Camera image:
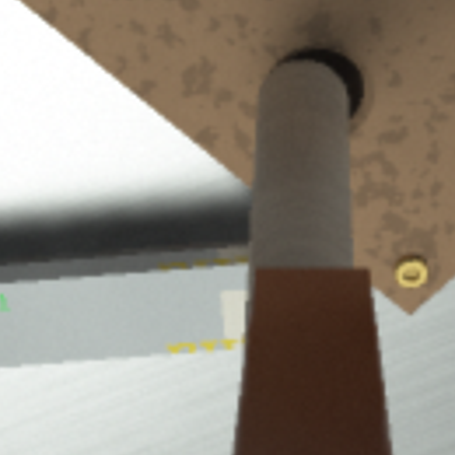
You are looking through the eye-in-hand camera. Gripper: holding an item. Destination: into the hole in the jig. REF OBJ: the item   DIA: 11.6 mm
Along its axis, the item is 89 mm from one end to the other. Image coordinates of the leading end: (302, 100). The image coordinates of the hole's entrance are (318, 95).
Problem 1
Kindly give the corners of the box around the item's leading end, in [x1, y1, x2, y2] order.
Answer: [257, 60, 347, 140]

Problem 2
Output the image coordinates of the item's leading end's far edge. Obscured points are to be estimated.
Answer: (307, 140)

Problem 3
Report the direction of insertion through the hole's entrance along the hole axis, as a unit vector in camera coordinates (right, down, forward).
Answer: [-0.06, -0.49, 0.87]

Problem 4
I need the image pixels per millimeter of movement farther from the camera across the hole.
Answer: 6.9

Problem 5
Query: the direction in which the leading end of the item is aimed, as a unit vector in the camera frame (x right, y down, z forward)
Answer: [0.00, -0.49, 0.87]

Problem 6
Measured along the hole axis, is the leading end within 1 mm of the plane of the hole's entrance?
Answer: Yes

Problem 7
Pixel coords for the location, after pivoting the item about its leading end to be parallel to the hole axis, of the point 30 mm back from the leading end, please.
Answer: (317, 221)

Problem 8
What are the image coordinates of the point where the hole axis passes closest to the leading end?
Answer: (319, 96)

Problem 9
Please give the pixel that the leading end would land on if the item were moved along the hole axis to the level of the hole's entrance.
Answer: (302, 99)

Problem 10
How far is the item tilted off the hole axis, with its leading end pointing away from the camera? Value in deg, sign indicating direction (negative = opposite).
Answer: 1

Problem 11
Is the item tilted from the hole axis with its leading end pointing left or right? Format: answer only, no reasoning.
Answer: Right

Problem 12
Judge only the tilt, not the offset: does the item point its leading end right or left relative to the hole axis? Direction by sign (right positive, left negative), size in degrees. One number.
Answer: 4
